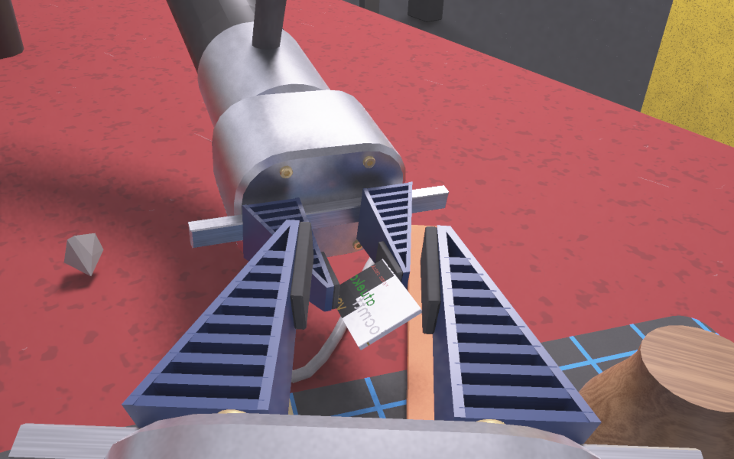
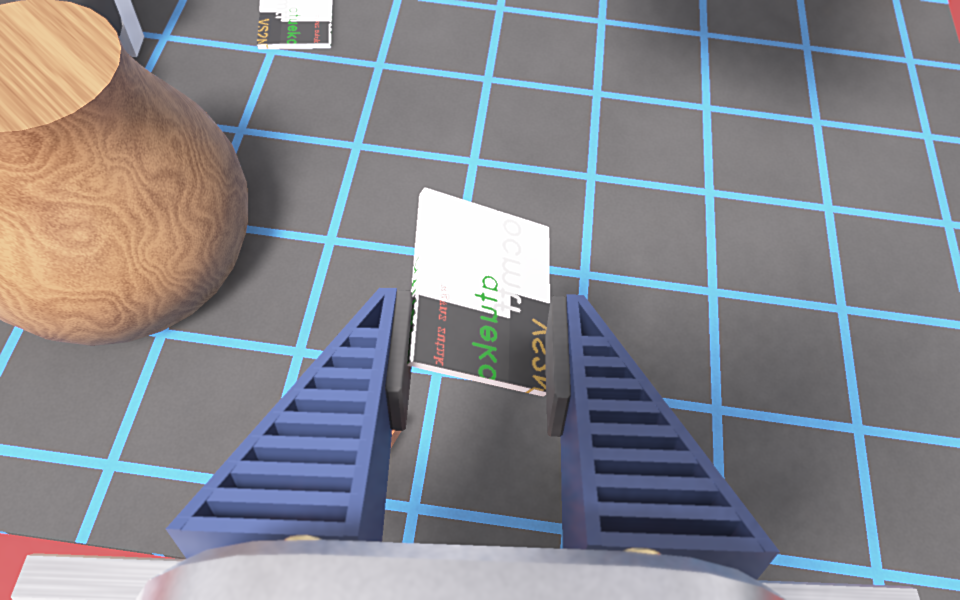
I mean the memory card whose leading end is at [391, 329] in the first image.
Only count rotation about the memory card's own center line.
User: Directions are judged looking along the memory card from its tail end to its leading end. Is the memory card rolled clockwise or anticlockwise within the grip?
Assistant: clockwise

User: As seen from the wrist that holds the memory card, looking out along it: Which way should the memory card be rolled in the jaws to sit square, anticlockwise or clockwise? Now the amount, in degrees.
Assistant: anticlockwise, 25°

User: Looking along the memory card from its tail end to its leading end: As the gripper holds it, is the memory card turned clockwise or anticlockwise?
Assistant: clockwise
